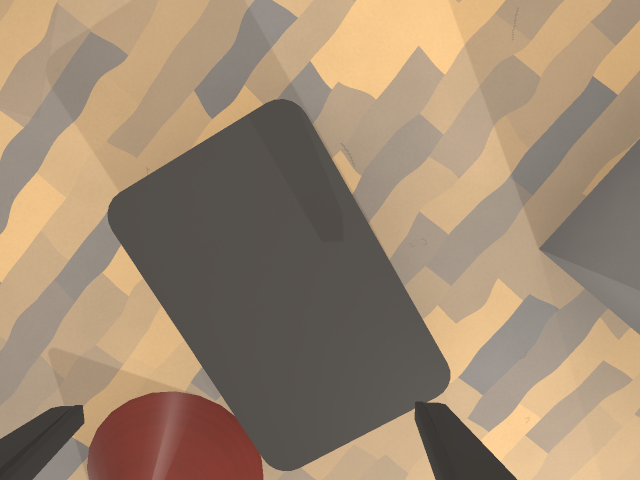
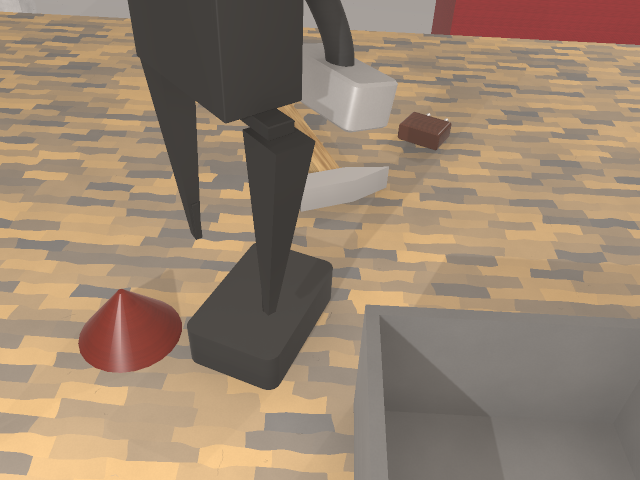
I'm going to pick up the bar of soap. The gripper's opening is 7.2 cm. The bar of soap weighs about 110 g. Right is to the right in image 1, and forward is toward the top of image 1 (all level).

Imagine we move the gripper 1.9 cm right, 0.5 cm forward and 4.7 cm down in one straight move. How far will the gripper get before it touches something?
About 2.6 cm

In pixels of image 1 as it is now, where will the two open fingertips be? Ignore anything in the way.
(220, 318) and (446, 316)

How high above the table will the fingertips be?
0.2 cm

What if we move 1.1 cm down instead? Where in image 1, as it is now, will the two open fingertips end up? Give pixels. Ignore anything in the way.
(109, 387) and (405, 384)

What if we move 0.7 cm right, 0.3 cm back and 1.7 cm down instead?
(147, 387) and (427, 384)

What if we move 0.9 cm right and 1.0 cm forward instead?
(120, 372) and (456, 369)
